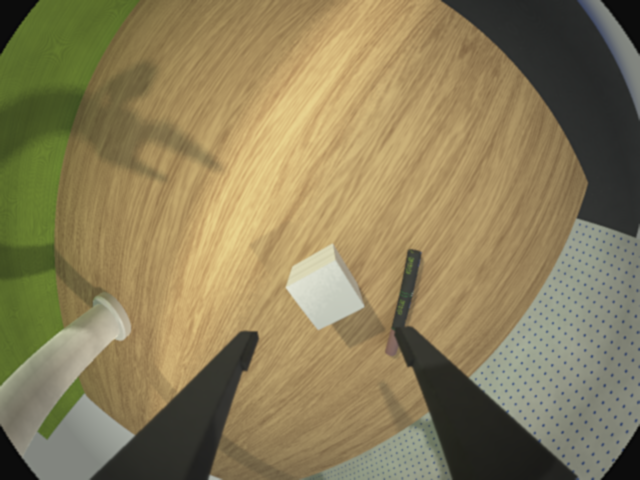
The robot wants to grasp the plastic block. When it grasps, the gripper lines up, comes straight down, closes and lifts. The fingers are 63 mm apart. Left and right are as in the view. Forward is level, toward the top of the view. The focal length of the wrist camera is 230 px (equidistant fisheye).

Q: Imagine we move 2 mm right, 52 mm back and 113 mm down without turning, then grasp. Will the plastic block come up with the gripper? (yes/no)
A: no

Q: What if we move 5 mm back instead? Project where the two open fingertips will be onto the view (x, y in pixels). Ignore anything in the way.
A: (260, 342) and (392, 338)

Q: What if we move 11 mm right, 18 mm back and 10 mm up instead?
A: (281, 376) and (413, 368)

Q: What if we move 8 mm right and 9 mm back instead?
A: (277, 349) and (406, 343)

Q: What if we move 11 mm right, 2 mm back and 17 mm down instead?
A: (286, 319) and (403, 313)

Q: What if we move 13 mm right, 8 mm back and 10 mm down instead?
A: (288, 335) and (409, 328)

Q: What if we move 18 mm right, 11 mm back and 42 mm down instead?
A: (304, 309) and (400, 304)

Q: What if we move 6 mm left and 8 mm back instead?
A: (249, 345) and (380, 344)

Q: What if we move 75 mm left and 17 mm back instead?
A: (149, 339) and (239, 355)
